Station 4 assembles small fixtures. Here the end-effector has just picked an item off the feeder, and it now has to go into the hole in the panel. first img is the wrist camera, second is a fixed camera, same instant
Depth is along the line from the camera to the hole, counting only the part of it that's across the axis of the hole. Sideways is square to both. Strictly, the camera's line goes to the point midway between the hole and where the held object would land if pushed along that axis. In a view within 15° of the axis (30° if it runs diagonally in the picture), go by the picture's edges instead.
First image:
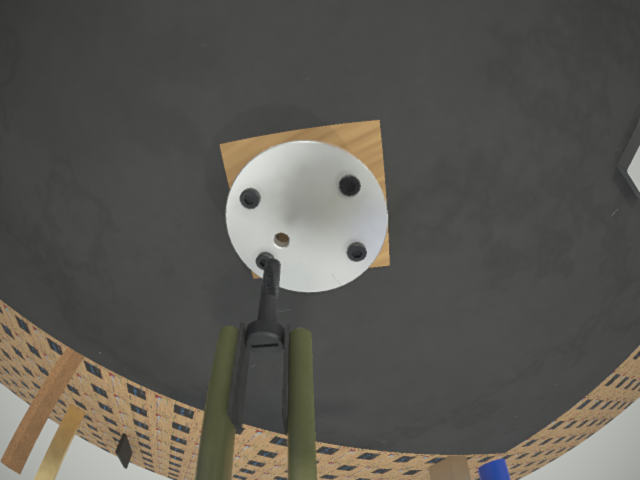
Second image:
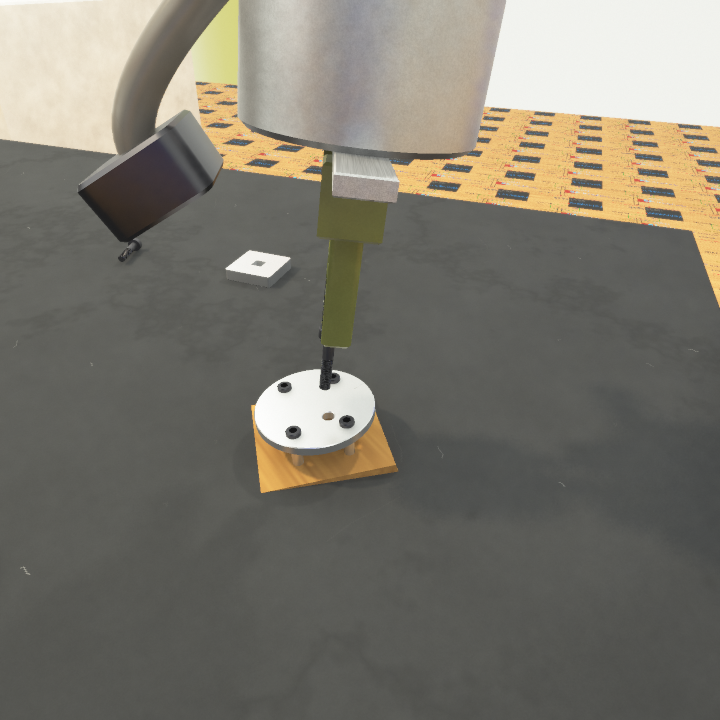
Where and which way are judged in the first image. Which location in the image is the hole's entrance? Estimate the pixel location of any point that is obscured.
[281, 240]
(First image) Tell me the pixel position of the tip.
[272, 264]
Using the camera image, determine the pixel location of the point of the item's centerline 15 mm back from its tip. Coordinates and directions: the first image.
[268, 301]
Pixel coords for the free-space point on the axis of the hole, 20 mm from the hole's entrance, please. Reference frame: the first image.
[270, 271]
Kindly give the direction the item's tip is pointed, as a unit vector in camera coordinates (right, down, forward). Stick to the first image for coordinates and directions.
[-0.04, -0.59, 0.81]
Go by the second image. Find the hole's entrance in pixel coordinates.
[328, 415]
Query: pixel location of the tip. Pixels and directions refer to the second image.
[324, 387]
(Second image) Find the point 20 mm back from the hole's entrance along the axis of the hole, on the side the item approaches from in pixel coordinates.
[324, 380]
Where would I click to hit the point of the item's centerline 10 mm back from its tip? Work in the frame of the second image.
[326, 367]
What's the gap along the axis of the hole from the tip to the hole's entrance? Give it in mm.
16.3 mm
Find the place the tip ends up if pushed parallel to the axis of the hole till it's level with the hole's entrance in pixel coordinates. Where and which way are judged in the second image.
[327, 415]
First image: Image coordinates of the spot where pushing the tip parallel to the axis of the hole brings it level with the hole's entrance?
[281, 240]
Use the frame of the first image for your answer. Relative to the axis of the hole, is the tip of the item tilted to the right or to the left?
Left
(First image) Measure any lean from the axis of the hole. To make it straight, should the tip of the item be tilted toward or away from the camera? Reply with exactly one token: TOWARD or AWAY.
AWAY
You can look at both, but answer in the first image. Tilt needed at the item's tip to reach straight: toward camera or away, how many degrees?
Away, 8°
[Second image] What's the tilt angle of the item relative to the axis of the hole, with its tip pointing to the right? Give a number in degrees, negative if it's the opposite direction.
-11
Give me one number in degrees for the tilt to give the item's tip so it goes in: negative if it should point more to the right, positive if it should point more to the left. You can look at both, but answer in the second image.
-11°
